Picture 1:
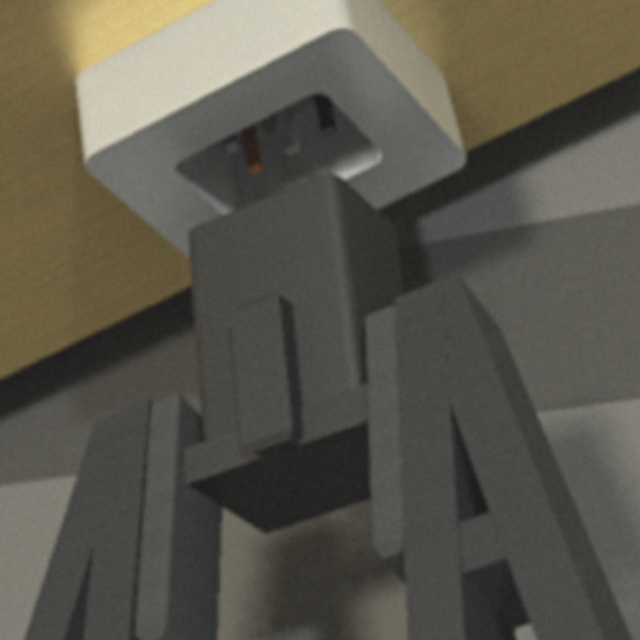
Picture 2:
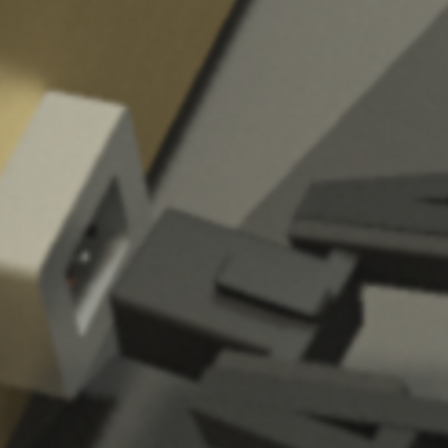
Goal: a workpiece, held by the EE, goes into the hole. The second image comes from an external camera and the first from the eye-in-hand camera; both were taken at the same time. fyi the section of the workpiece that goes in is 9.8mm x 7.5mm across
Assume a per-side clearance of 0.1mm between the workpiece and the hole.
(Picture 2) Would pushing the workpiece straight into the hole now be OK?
No. Tilt the workpiece's tail end 6.2° up in the image, pivoting on its tip. Move the workpiece 1.3 mm up in the image and 0.7 mm closer to the camera. Then push it straight in.
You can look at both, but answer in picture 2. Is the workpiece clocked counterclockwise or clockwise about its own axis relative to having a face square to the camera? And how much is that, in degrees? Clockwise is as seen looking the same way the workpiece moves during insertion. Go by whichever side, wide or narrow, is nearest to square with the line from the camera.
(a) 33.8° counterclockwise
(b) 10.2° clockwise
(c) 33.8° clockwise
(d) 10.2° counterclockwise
c
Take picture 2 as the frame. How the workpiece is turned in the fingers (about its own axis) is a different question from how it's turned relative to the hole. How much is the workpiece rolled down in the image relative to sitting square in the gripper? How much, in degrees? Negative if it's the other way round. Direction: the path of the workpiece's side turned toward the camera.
0.0
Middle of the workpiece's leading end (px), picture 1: (291, 227)
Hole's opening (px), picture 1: (279, 162)
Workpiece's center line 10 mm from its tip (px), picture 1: (308, 384)
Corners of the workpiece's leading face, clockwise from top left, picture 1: (182, 227), (334, 166), (398, 226), (252, 283)
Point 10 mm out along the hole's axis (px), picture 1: (307, 303)
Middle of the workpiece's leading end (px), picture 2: (142, 280)
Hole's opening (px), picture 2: (98, 253)
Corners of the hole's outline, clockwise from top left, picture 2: (115, 170), (131, 238), (81, 336), (64, 269)
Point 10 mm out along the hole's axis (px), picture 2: (223, 280)
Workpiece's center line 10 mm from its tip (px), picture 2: (262, 322)
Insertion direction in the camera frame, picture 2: [-0.96, -0.20, 0.21]
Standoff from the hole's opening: 3.6 mm
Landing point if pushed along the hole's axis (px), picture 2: (98, 271)
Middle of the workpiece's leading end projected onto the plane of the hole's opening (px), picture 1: (282, 178)
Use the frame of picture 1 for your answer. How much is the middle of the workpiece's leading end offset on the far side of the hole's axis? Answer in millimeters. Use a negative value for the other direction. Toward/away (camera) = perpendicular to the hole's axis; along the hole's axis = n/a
+1.5
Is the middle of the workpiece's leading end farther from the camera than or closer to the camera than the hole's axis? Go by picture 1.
Farther
